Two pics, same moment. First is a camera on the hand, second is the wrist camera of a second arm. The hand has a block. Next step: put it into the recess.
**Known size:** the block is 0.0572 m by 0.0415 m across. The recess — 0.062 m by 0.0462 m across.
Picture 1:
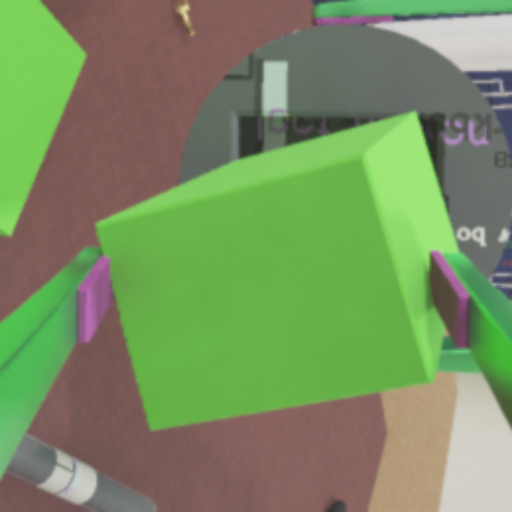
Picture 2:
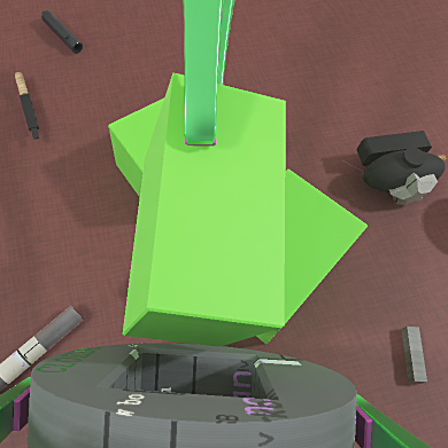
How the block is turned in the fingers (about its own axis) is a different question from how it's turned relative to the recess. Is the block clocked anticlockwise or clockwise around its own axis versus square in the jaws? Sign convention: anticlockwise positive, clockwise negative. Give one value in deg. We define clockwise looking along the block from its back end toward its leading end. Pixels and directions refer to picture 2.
18
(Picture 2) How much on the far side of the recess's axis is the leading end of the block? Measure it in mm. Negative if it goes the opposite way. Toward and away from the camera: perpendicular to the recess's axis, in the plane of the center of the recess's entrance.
-0.4
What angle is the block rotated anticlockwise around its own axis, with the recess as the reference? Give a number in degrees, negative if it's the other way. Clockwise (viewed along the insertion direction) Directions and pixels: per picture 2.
18
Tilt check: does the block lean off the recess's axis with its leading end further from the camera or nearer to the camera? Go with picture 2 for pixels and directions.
Nearer
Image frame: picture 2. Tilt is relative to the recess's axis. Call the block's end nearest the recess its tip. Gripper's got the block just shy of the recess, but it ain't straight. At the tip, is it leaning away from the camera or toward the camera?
Toward
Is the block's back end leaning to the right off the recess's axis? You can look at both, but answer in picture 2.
Yes
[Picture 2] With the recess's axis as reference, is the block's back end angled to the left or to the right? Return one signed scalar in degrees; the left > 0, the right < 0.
-2
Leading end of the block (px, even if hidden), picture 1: (342, 205)
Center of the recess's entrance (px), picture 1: (337, 192)
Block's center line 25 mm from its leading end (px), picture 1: (322, 225)
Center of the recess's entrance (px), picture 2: (192, 367)
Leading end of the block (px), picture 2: (191, 332)
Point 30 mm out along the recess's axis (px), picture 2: (196, 281)
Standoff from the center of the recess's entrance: 12.1 mm
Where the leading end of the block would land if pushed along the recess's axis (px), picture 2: (189, 367)
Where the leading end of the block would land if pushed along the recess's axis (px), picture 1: (338, 195)
